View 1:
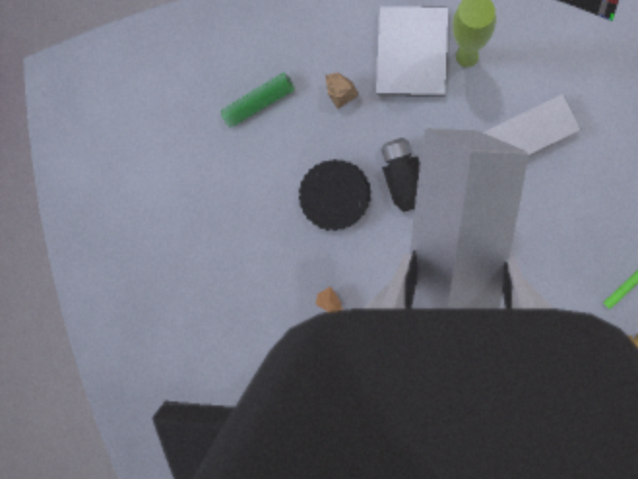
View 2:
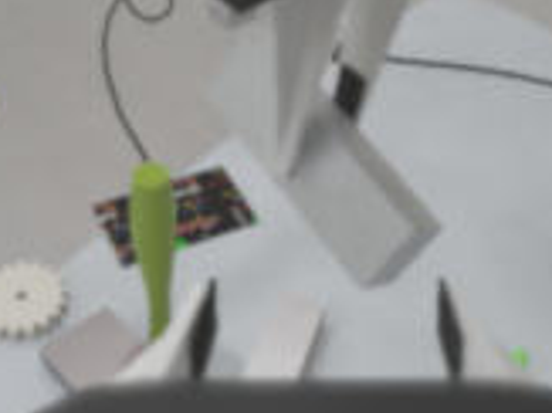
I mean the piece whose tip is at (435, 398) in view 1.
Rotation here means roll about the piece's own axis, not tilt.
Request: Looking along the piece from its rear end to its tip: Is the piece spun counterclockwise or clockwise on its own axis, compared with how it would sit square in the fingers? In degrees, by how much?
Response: 30 deg counterclockwise

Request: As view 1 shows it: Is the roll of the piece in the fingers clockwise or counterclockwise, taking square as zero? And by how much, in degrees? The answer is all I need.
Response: 30 deg counterclockwise

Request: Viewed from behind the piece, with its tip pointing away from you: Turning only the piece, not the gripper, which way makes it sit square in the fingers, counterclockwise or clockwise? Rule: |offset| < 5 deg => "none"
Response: clockwise

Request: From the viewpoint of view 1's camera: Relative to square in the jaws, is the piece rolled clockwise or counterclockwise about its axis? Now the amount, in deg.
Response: 30 deg counterclockwise
